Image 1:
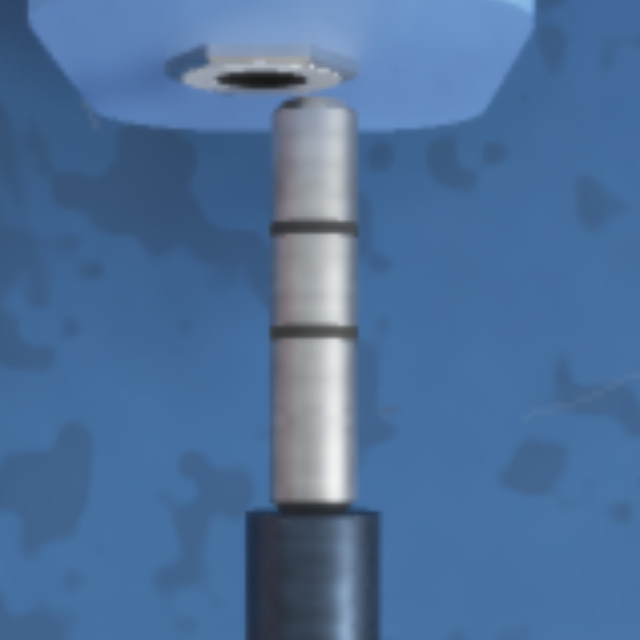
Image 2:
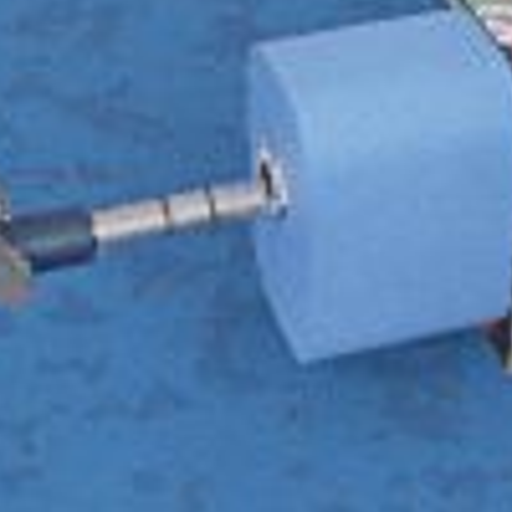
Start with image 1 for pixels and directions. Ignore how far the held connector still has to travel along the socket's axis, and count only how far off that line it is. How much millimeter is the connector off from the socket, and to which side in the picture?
3.9 mm to the right
